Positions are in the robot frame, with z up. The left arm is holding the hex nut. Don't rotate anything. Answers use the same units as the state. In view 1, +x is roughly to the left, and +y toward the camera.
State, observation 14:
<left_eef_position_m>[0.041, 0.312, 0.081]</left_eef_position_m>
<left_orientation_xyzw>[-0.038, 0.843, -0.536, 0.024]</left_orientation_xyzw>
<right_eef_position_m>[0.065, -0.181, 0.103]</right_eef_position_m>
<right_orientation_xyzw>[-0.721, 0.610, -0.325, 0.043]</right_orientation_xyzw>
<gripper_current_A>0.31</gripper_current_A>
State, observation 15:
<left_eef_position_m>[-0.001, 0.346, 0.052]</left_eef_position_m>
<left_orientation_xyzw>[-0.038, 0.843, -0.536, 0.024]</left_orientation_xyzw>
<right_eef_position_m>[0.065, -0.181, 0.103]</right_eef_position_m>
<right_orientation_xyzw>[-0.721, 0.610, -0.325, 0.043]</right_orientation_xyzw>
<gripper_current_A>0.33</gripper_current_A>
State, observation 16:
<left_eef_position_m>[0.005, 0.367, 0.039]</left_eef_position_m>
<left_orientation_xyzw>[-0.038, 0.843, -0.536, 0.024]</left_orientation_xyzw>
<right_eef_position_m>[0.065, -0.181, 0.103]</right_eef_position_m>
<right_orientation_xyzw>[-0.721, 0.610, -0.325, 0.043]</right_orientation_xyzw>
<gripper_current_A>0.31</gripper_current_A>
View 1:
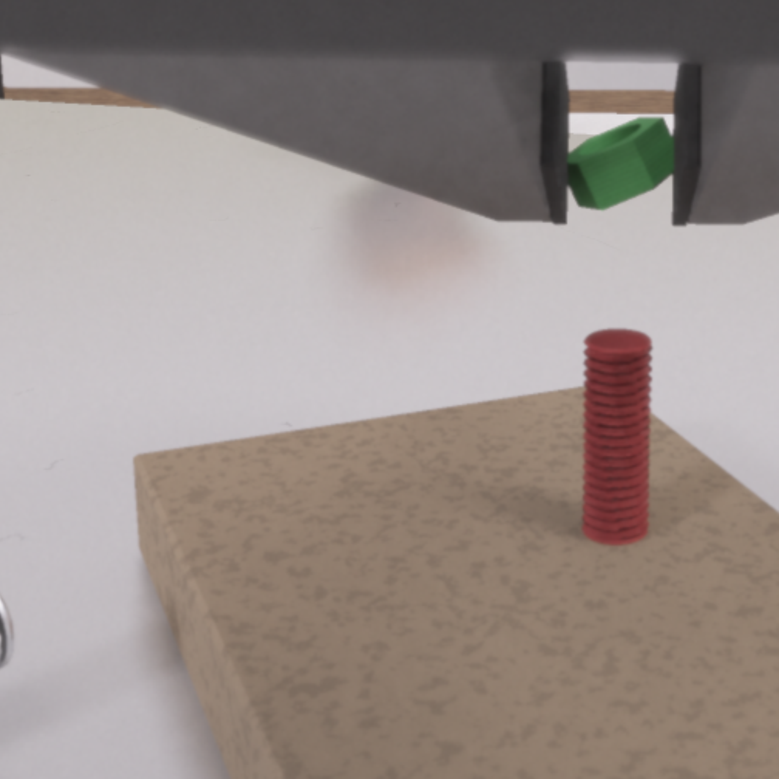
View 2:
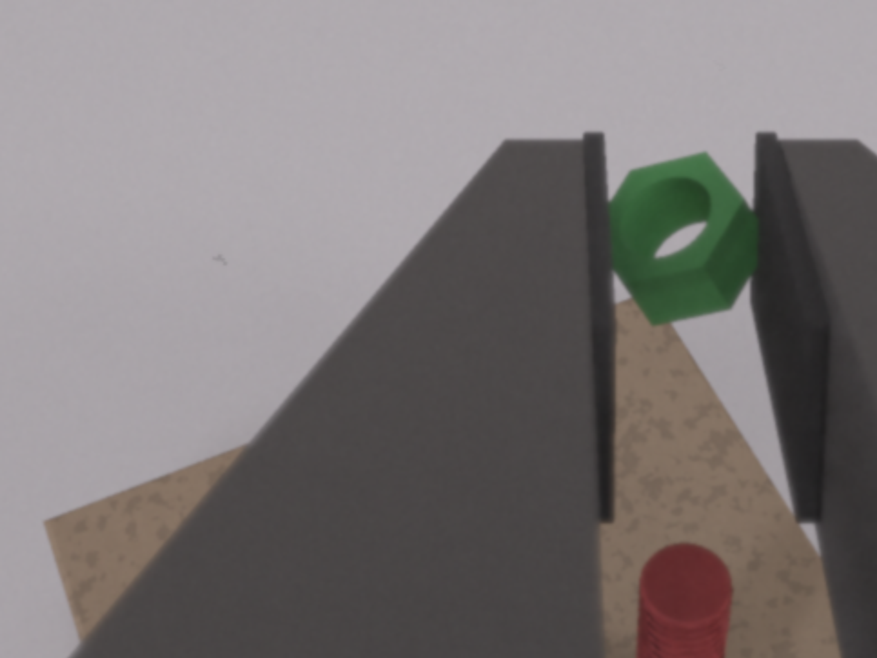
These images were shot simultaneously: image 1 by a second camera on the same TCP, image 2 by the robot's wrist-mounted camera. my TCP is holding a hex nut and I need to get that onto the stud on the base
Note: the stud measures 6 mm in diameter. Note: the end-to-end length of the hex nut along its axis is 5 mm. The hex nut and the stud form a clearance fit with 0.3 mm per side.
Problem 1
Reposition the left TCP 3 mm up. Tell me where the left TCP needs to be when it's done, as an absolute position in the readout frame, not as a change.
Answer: [0.005, 0.367, 0.042]
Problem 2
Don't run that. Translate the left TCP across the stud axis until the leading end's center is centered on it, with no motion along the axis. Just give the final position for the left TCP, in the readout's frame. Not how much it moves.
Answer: [0.004, 0.386, 0.039]
